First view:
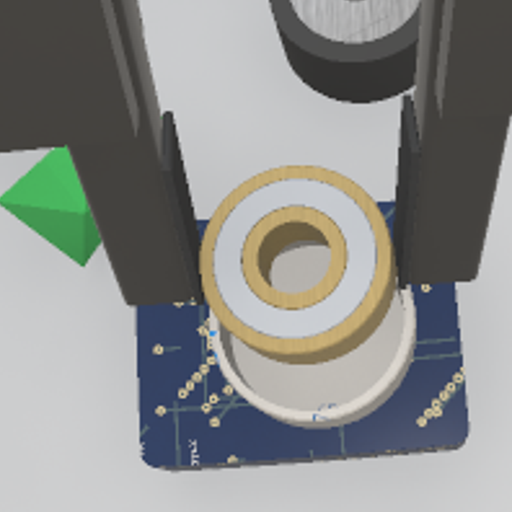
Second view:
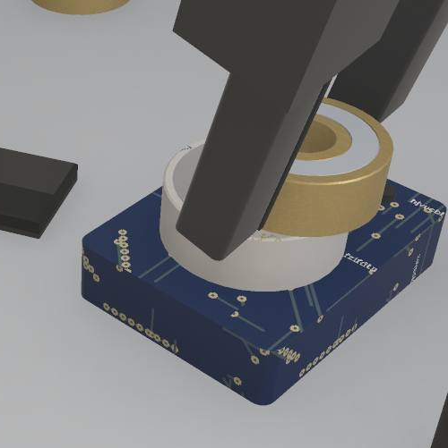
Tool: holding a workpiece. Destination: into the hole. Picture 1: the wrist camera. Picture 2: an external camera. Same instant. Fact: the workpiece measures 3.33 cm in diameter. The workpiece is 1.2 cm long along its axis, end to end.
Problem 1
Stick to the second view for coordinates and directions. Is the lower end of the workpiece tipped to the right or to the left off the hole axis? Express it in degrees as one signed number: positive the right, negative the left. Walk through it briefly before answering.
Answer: Lower end at (292, 186)
10 mm back along its center line: (300, 142)
If it were straight, that would be at (299, 143)
The difference has a component of 0.9 px to the right
At about 5.45 px/mm, that's 0.9 / 5.45 = 0.2 mm
Its upper end leans asin(0.2 / 10) = 1° that way, so its lower end points to the left
So: -1

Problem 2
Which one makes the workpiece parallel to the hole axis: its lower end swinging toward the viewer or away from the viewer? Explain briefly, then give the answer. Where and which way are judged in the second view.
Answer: If it were straight, the workpiece would be seen about 56° from end-on
It's seen about 58° from end-on
Its upper end leans 58 - 56 = 2° away from the viewer, so its lower end points toward the viewer
So: away

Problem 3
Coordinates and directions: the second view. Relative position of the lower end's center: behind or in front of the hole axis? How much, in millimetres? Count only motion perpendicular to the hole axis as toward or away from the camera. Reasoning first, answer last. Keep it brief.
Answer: The second view: lower end at (292, 186), hole at (258, 182)
The first view: lower end at (304, 273), hole at (310, 317)
Let g be the gap along the axis, d the offset away from the second view's camera, and s the offset to the right in the second view
s ≈ 6.7 mm
In the second view it looks -0.1 mm out along the axis: 0.83 g + 0.56 d - 0.01 s = -0.1
In the first view it looks 3.1 mm across the axis (right is positive): -1.0 d - 0.08 s = 3.1
Solving: g = 2.4 mm, d = -3.6 mm
So: in front, 3.6 mm

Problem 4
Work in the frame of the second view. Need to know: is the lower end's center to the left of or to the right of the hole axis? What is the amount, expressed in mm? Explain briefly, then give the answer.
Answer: Lower end at (292, 186), hole at (258, 182)
Gap along the axis ≈ 2.4 mm
Pushed straight in, it lands at (291, 197)
Its miss has a component of 34.6 px to the right
Scale that way ≈ 5.19 px/mm
Offset = 34.6 / 5.19 = 6.7 mm
So: right, 6.7 mm
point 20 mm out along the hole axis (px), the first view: (295, 292)
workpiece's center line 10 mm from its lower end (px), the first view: (295, 259)
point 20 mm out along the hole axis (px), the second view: (270, 94)
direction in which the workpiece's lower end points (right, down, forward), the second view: [0.00, 0.79, 0.61]
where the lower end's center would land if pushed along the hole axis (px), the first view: (306, 277)
